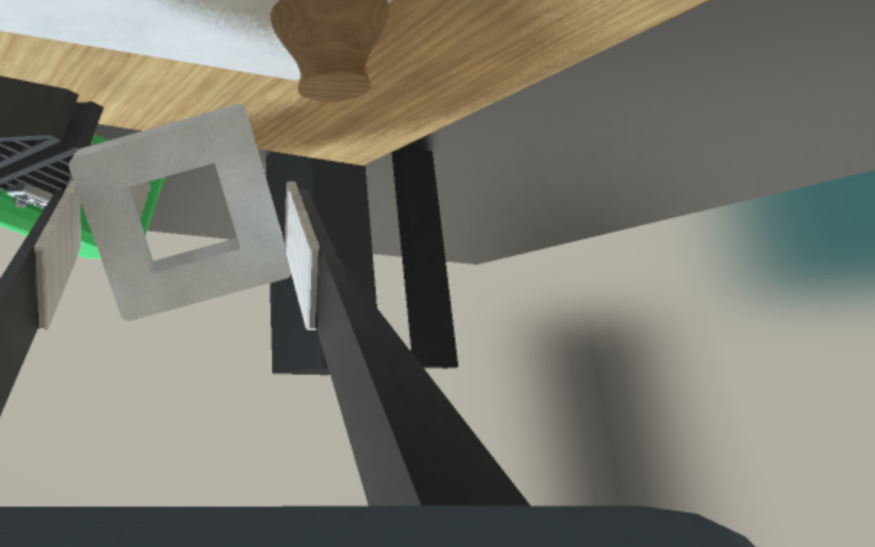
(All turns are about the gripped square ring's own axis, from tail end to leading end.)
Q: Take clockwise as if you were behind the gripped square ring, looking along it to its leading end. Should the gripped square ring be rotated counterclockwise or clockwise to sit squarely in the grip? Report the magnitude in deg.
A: clockwise, 16.5°
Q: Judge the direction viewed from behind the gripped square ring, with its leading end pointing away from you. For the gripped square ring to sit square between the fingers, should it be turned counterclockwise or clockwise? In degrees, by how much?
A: clockwise, 16.5°
